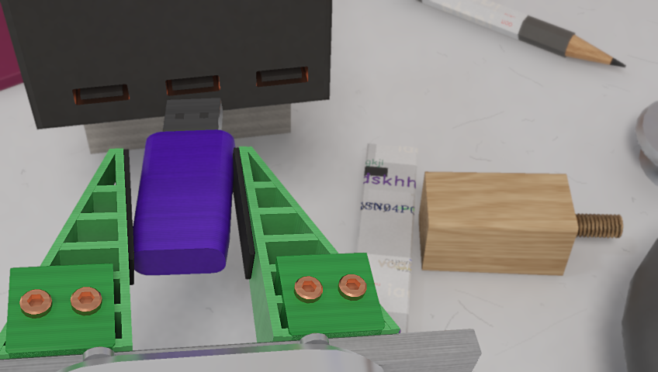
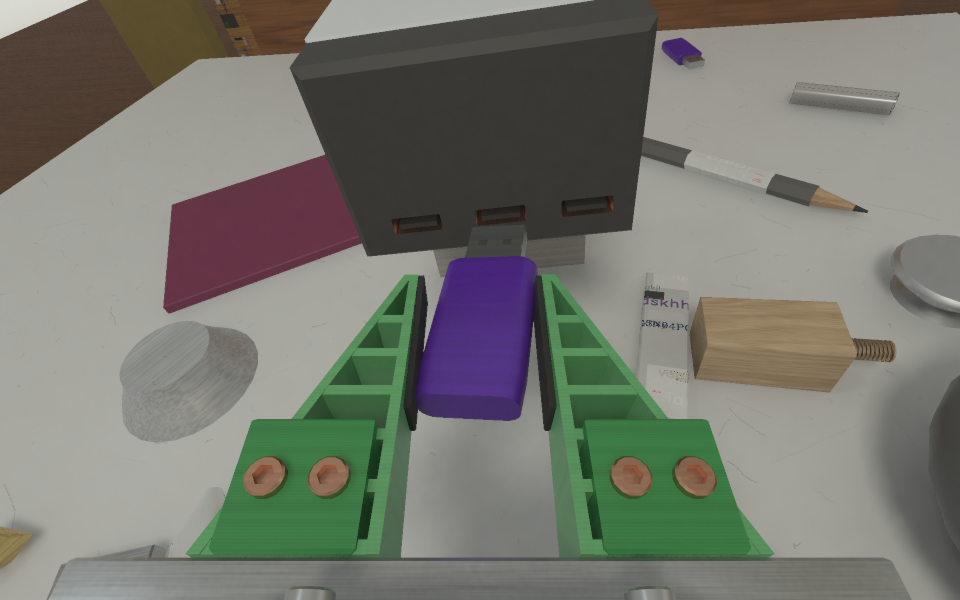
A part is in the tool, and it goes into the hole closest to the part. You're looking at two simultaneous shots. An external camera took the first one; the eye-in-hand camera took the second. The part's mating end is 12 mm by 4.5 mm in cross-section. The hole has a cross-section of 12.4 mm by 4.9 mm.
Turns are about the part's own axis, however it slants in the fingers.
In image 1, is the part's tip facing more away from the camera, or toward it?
away

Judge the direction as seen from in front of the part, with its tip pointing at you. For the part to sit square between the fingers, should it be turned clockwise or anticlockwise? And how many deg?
anticlockwise, 11°
